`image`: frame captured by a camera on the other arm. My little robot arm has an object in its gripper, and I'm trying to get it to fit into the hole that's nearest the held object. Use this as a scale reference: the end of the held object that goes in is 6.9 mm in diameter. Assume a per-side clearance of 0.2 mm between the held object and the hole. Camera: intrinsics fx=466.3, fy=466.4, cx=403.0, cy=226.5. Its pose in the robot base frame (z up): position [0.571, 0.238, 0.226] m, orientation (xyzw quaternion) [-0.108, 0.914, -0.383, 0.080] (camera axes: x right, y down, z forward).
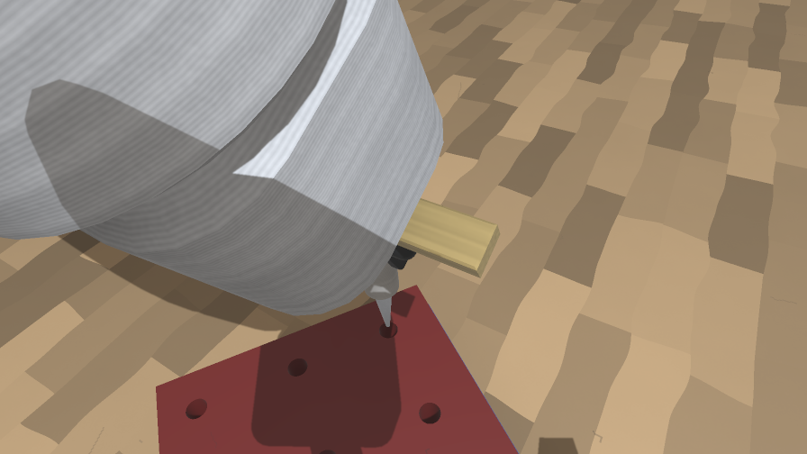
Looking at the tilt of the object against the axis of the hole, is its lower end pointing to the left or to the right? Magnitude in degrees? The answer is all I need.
0°
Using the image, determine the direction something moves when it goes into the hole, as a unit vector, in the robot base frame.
[0.00, 0.00, -1.00]
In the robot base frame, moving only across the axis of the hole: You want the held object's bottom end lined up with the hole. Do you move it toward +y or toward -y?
-y
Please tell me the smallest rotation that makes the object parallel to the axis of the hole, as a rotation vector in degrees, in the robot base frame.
[0, 0, 0]
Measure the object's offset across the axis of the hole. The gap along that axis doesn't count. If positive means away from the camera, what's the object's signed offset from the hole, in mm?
-5 mm
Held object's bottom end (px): x=388, y=325
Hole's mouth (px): x=388, y=329
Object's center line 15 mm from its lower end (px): x=384, y=300
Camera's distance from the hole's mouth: 18.7 cm
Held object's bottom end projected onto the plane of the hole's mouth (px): x=390, y=340
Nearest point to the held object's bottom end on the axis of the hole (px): x=386, y=314
